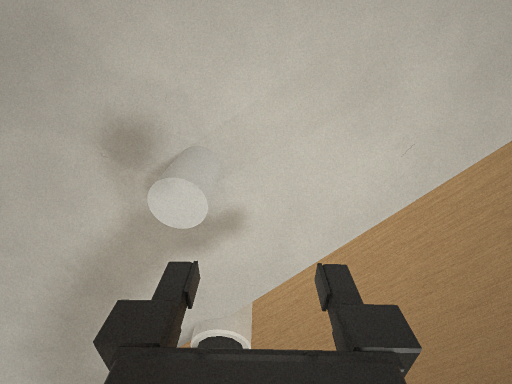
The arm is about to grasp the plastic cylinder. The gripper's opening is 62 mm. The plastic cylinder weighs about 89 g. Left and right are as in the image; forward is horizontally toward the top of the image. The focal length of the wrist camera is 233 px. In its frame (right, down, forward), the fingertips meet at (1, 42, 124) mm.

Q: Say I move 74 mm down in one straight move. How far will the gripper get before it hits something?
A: About 53 mm

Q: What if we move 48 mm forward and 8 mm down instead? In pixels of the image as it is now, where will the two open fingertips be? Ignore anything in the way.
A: (191, 182) and (324, 184)

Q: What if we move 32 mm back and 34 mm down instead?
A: (215, 263) and (300, 265)

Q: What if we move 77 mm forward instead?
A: (175, 123) and (341, 124)

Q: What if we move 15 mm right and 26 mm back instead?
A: (230, 301) and (335, 303)
